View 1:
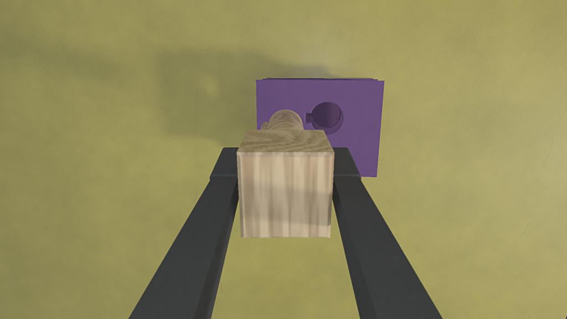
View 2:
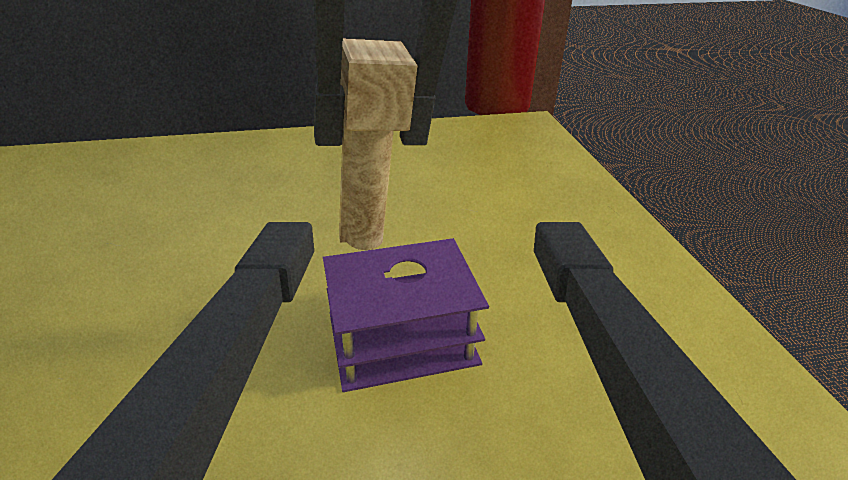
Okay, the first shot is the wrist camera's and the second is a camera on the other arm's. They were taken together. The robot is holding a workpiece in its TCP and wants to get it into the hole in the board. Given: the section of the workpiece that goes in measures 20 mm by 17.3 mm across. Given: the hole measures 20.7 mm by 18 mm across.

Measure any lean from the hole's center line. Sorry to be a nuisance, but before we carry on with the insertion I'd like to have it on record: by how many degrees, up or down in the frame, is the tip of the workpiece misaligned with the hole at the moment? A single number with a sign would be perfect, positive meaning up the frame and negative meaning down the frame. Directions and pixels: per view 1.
+3°
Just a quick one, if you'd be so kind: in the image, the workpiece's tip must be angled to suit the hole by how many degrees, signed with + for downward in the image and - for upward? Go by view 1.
+3°
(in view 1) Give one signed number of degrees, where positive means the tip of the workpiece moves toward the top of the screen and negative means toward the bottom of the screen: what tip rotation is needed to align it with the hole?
-3
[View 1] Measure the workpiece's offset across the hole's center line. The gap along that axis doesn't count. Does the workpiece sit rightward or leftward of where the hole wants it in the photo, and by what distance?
Leftward, 21 mm
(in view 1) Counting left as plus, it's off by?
21 mm
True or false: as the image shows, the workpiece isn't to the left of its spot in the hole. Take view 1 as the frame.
False
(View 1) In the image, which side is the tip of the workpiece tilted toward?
Left
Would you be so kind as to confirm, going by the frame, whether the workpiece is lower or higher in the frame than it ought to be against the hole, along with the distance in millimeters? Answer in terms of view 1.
Lower, 1 mm
